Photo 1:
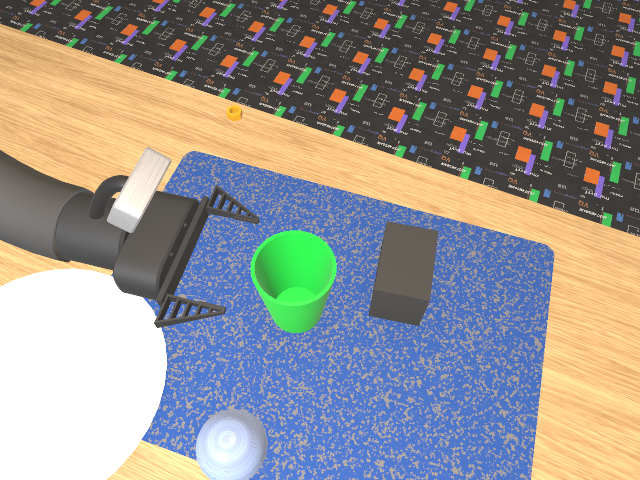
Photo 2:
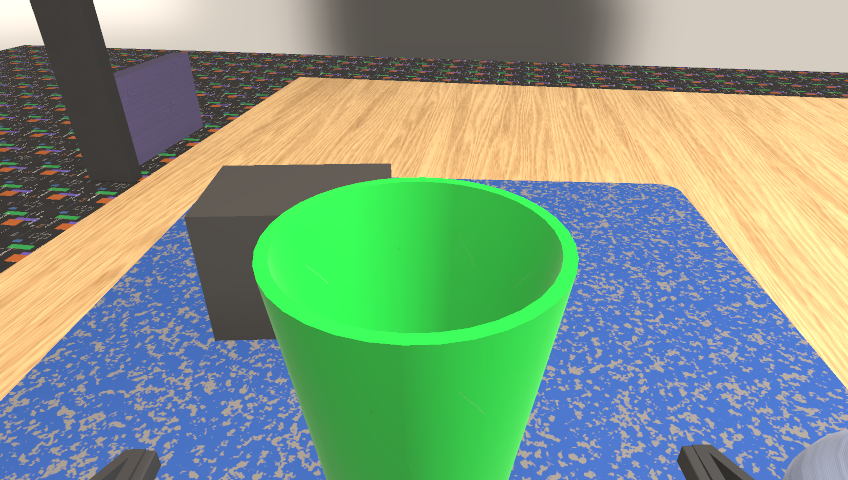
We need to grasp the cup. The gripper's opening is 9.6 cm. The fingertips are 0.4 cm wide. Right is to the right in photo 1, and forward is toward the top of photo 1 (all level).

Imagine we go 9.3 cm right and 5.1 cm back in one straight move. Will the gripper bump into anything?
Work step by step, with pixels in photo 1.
Path of the gripper's tip: (242, 263) to (339, 312)
Height above the table: 8.0 cm to 8.0 cm
After 4.3 cm, a finger hits the cup at (294, 240).
Answer: Yes
